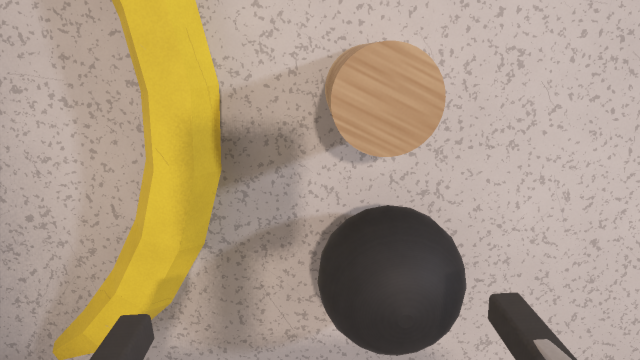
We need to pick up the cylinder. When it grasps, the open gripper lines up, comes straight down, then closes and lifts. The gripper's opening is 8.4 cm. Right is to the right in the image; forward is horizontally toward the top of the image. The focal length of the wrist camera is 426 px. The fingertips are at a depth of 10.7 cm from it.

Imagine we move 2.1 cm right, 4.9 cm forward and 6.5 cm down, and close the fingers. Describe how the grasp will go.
It's held firmly, and lifts cleanly.
